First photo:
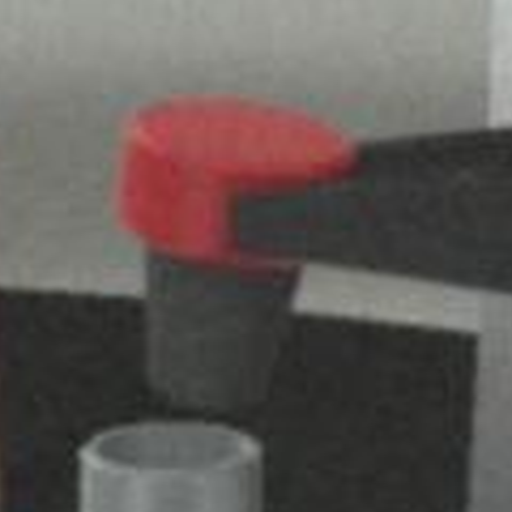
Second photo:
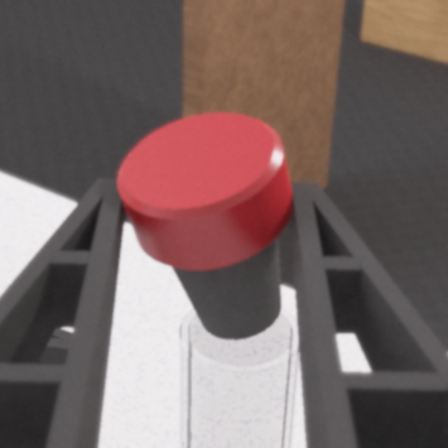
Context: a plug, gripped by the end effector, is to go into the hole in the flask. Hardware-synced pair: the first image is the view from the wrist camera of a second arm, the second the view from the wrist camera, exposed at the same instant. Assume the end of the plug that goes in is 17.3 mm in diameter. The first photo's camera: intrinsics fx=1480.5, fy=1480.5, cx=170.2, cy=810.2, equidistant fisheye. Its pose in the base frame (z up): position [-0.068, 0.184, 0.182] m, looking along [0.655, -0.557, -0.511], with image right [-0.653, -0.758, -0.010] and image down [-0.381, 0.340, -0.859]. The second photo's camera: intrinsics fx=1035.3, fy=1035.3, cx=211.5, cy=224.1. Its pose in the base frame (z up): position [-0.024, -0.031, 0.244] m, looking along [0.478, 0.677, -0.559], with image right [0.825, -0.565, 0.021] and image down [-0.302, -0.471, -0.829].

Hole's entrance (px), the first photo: [171, 447]
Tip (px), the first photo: [206, 381]
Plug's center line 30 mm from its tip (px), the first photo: [241, 134]
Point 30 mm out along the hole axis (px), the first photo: [168, 190]
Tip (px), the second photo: [240, 309]
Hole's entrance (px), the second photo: [240, 331]
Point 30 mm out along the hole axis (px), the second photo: [247, 178]
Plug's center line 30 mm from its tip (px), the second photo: [198, 161]
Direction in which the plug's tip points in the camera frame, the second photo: [0.22, 0.75, 0.62]
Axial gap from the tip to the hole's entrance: 7.9 mm
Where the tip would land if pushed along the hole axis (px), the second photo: [239, 346]
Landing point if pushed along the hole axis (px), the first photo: [206, 446]

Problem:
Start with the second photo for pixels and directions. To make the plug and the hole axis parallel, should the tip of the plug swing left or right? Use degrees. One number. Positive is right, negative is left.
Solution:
-13

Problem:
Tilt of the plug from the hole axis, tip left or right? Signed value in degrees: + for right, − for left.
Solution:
13

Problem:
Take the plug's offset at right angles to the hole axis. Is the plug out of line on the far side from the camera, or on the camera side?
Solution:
On the camera side, 4.1 mm.

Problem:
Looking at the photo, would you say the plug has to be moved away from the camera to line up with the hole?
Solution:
Yes

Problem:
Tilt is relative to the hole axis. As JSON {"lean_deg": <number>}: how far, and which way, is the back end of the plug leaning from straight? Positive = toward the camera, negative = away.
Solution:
{"lean_deg": 6}

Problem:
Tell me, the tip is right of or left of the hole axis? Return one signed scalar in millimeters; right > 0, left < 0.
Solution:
-0.1

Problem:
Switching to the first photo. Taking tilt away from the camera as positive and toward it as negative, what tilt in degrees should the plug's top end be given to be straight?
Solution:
+13°

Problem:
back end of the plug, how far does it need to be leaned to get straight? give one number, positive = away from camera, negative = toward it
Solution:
+13°
